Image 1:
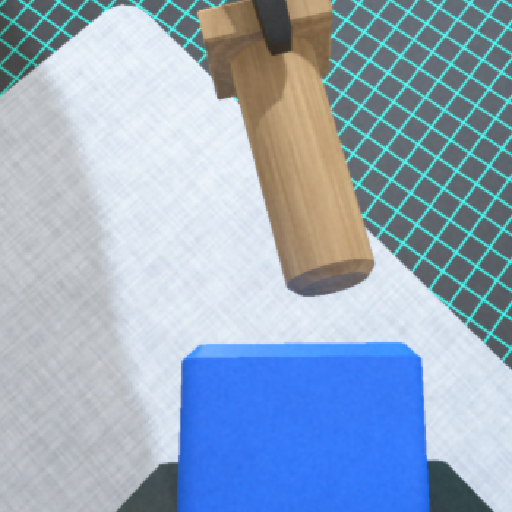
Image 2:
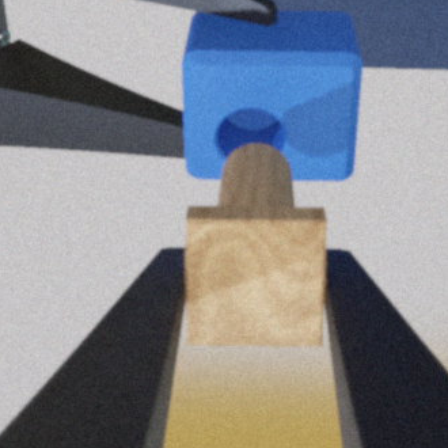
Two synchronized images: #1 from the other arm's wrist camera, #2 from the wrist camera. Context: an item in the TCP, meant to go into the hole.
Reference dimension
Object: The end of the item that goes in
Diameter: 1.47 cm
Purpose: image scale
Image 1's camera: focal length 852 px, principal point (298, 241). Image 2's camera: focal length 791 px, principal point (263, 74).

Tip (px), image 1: (333, 284)
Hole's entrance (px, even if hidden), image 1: (328, 357)
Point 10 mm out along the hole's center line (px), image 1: (327, 294)
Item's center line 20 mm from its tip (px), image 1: (302, 171)
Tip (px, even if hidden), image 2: (256, 173)
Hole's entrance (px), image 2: (251, 139)
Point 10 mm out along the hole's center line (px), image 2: (250, 165)
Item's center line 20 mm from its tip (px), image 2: (256, 212)
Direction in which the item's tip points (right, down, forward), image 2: [0.00, -0.24, 0.97]
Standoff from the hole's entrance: 0.0118 m
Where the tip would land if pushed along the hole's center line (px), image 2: (257, 143)
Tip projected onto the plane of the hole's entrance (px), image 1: (335, 358)

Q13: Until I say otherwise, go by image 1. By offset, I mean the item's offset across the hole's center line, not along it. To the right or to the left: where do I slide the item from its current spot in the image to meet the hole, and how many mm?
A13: To the left, 0.9 mm

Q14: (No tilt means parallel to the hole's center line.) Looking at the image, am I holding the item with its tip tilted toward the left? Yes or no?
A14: No

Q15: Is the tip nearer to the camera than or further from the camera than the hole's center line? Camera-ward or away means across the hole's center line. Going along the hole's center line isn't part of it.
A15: Further

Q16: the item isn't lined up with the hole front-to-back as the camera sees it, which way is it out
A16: back, away from the camera

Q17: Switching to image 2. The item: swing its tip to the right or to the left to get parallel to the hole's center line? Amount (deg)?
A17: 0 degrees
